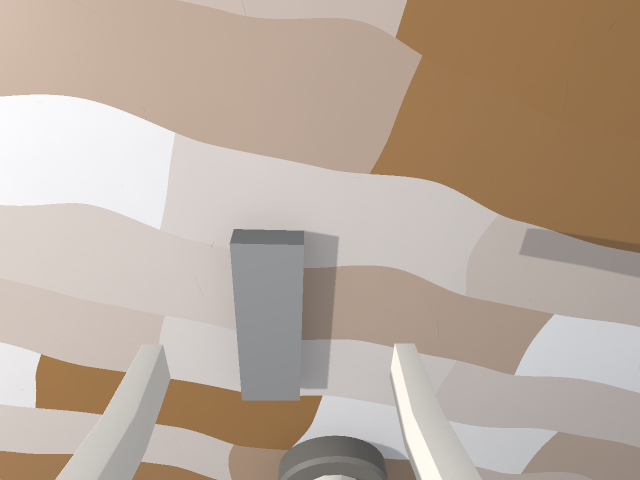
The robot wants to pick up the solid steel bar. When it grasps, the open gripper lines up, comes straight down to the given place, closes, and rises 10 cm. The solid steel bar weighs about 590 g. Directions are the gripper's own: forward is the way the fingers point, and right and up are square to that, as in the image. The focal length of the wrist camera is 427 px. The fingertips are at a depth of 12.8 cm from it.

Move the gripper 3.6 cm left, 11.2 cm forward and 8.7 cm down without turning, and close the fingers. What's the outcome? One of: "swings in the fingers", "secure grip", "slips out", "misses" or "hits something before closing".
hits something before closing

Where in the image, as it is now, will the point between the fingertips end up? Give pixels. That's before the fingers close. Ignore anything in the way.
[234, 324]

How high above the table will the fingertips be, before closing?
0.6 cm

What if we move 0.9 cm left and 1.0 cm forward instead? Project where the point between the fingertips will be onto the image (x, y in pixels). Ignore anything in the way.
[253, 338]

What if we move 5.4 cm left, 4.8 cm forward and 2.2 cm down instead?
[156, 312]

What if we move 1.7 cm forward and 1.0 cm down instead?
[283, 344]

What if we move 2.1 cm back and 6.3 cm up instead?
[266, 202]
